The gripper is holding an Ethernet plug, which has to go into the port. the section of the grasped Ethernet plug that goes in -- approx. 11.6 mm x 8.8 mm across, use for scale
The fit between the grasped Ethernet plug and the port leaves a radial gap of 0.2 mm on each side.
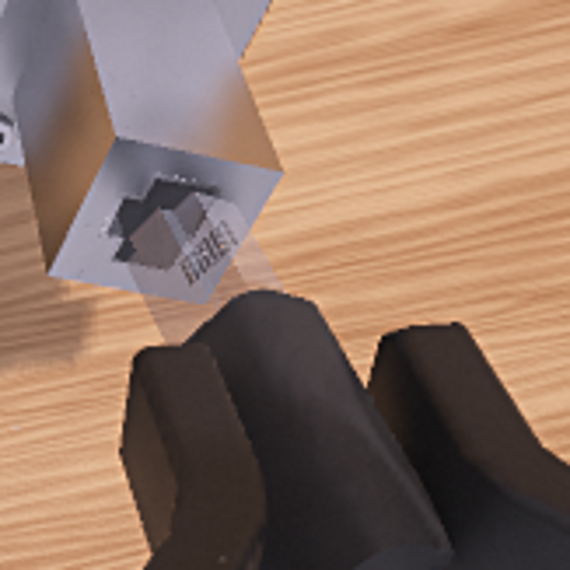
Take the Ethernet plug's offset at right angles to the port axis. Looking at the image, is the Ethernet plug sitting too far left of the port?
No
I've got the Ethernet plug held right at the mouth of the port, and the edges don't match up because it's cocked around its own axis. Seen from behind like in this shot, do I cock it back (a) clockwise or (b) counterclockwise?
b
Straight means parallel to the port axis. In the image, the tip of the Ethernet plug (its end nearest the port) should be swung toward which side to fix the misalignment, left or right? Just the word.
right
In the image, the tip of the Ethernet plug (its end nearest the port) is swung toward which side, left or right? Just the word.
left
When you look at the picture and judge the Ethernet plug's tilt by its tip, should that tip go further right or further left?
The tip should go further right.
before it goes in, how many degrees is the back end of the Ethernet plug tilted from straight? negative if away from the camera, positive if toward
-12°
